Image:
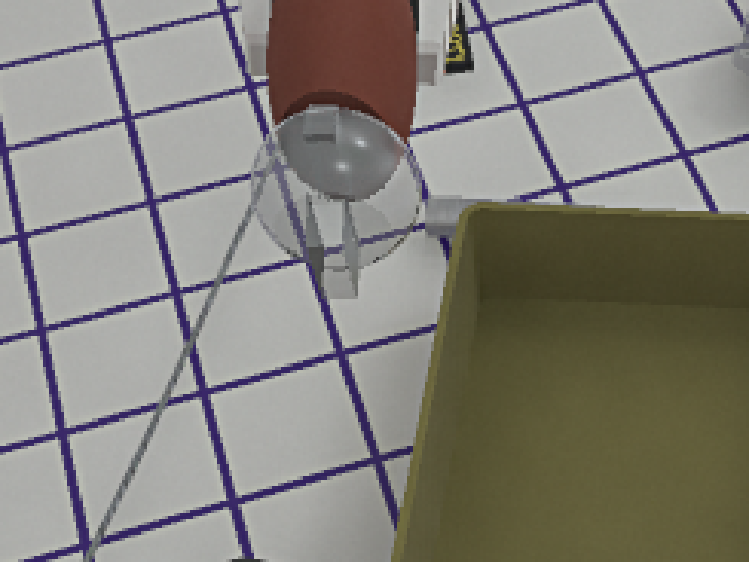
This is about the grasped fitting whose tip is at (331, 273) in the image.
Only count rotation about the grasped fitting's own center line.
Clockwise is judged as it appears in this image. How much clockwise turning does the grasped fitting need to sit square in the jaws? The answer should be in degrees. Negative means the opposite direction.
8
